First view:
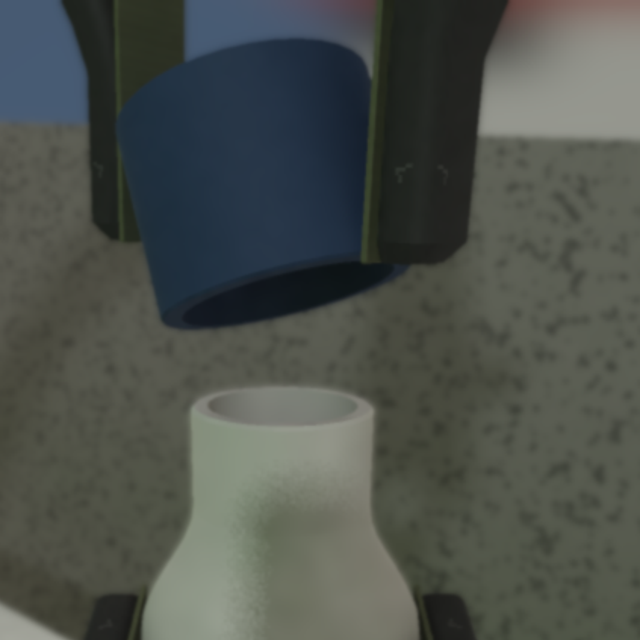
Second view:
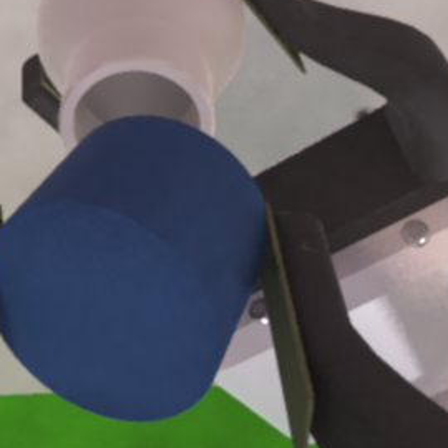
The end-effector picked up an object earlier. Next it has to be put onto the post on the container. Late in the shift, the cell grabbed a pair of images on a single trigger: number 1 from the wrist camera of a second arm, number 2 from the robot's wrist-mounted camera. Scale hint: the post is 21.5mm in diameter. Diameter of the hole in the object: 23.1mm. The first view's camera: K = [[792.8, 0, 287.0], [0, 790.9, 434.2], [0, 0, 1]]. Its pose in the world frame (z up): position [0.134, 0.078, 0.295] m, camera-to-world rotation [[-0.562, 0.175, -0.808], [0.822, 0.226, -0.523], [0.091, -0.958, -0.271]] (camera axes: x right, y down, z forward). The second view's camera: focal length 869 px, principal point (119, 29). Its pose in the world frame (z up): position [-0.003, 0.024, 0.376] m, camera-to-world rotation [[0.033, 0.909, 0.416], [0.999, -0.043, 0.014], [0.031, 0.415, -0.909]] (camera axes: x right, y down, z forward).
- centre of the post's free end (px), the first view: (282, 404)
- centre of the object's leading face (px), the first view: (288, 295)
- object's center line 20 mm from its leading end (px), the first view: (244, 114)
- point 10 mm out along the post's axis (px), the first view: (283, 319)
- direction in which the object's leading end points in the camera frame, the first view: [0.23, 0.97, -0.01]
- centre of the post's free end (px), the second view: (136, 126)
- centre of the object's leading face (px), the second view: (163, 213)
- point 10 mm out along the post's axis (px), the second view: (134, 170)
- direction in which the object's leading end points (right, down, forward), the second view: [0.39, -0.35, 0.85]
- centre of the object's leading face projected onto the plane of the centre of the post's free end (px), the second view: (162, 152)
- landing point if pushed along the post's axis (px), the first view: (286, 415)
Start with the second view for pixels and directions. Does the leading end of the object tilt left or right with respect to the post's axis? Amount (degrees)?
right, 21 degrees
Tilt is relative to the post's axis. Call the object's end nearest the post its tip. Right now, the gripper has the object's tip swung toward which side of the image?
Right
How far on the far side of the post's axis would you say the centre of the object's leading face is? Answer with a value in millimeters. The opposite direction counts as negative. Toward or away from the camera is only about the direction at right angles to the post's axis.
4.2
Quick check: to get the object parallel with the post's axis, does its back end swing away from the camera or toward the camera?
away
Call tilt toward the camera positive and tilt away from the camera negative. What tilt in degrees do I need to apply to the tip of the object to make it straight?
+5°
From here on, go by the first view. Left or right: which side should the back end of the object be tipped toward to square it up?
Right
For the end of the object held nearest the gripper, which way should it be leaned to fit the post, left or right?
right
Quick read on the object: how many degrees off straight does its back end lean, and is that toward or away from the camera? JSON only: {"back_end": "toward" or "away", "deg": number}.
{"back_end": "away", "deg": 16}
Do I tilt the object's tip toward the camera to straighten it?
No.
